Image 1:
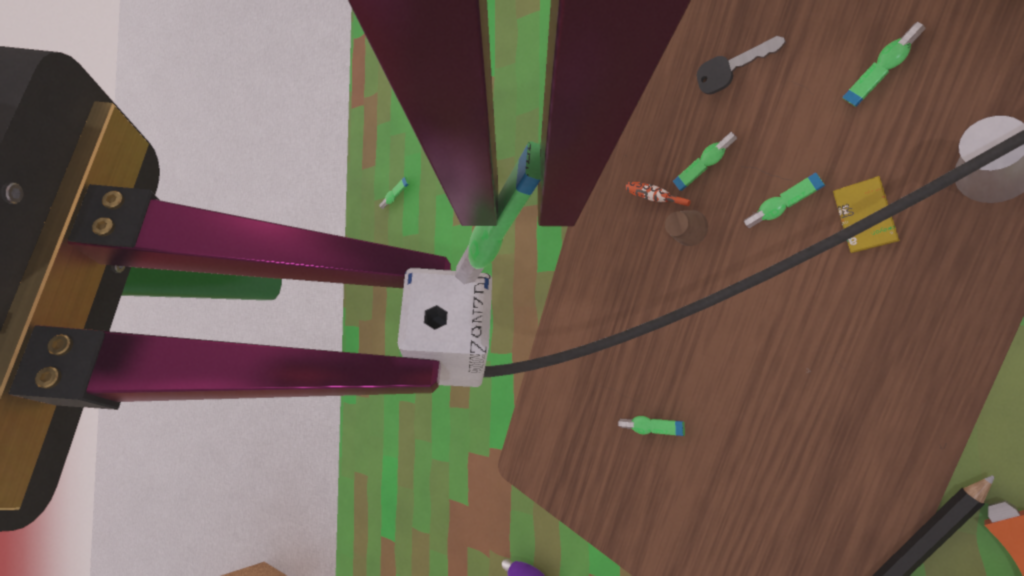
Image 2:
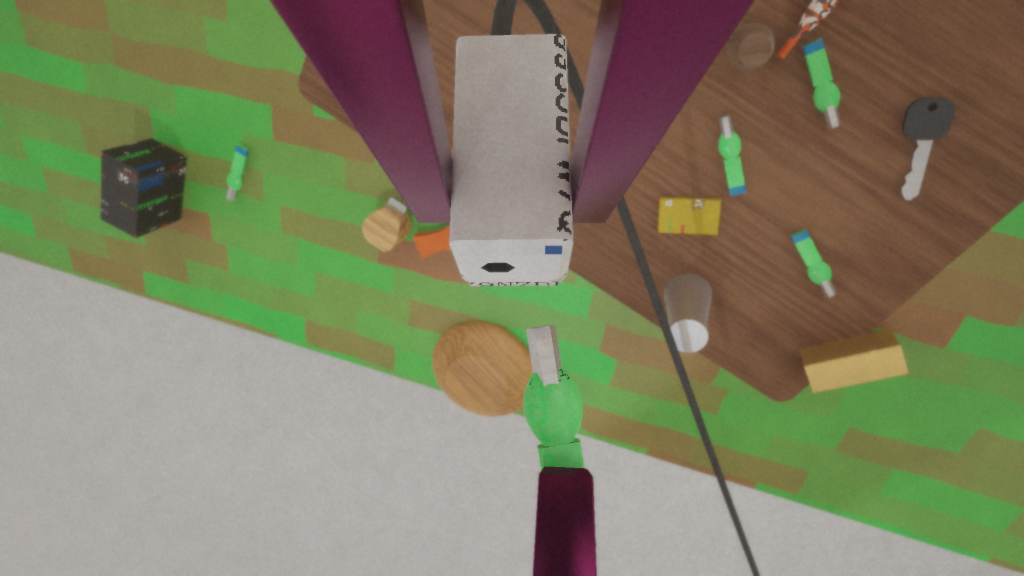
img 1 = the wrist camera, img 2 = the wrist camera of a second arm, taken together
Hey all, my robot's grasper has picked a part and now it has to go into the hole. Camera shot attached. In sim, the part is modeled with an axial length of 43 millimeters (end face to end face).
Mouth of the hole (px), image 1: (435, 317)
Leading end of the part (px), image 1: (465, 274)
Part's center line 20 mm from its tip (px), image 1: (492, 229)
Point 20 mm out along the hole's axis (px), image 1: (432, 289)
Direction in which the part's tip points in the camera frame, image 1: [-0.35, 0.45, 0.82]
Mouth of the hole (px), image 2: (498, 267)
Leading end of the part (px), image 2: (540, 326)
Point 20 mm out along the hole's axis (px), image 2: (497, 374)
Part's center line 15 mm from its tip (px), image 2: (552, 403)
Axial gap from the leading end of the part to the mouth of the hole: 9.9 mm
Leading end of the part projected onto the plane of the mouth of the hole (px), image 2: (540, 278)
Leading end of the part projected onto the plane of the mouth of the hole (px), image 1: (464, 289)
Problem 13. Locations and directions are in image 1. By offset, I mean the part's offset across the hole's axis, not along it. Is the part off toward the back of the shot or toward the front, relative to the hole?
Toward the back
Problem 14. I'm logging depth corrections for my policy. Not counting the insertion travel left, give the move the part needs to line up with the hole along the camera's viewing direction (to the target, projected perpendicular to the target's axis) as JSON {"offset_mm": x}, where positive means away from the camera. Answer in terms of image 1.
{"offset_mm": -7.2}
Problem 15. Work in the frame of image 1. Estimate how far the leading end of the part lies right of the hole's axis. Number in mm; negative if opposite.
7.6
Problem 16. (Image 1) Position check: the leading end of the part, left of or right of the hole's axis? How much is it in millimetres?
Right, 7.6 mm
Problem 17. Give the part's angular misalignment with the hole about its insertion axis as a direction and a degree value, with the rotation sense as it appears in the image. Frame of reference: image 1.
clockwise 5 deg
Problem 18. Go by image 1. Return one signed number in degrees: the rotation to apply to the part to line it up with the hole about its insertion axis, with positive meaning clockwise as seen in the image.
-5
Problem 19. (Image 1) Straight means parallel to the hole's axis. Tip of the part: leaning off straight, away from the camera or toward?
Toward
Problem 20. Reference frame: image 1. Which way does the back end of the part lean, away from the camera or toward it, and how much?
Away from the camera, 7 degrees.
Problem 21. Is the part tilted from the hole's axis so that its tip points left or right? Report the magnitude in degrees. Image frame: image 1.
Left, 16°
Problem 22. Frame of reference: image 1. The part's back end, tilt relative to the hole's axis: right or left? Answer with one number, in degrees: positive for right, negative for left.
16
